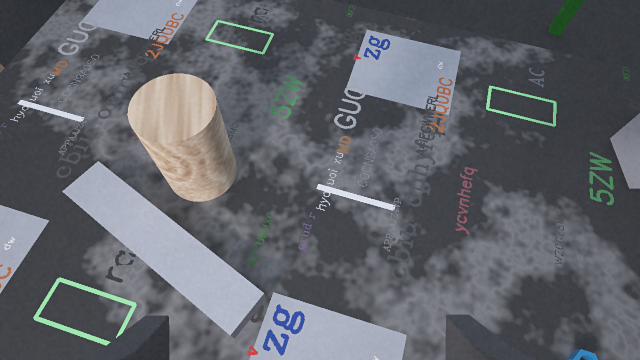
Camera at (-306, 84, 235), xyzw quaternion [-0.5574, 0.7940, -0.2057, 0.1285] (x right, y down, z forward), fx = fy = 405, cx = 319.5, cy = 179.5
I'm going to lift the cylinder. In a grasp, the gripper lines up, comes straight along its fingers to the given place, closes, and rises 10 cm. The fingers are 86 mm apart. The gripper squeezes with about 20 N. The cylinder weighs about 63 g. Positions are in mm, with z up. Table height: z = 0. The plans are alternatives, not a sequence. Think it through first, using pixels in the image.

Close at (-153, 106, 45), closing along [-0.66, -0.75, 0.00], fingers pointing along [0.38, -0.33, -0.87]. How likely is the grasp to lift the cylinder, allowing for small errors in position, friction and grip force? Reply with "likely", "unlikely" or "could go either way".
Open fingertips: (116, 102) and (250, 149)
Their height above the table: 45 mm
Way in: clear.
The fingers overlap it by 33 mm from their tips.
Width at the pads: 44 mm
Once gripped, the pads press on it head-on.
Weight: about 63 g
Center of mass: (189, 142)
The pads can hold that.
Answer: likely

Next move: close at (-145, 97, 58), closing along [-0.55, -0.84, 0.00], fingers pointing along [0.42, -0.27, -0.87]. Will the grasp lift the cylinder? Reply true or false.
Open fingertips: (115, 80) and (262, 109)
Their height above the table: 58 mm
Way in: clear.
The fingers overlap it by 17 mm from their tips.
Width at the pads: 44 mm
Once gripped, the pads press on it head-on.
Weight: about 63 g
Center of mass: (189, 142)
The pads can hold that.
Answer: true

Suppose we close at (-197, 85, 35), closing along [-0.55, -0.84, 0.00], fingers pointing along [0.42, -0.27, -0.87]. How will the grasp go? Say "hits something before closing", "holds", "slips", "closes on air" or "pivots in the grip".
Open fingertips: (167, 170) and (316, 203)
Their height above the table: 35 mm
Way in: a finger hits the cylinder at (152, 149).
Answer: hits something before closing

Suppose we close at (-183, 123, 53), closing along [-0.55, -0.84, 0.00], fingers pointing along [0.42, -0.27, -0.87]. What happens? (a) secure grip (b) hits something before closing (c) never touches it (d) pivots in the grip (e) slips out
Open fingertips: (78, 153) and (236, 188)
Their height above the table: 53 mm
Way in: clear.
The fingers overlap it by 2 mm from their tips.
They meet a corner or a slope.
That's too steep for friction to hold.
Answer: e
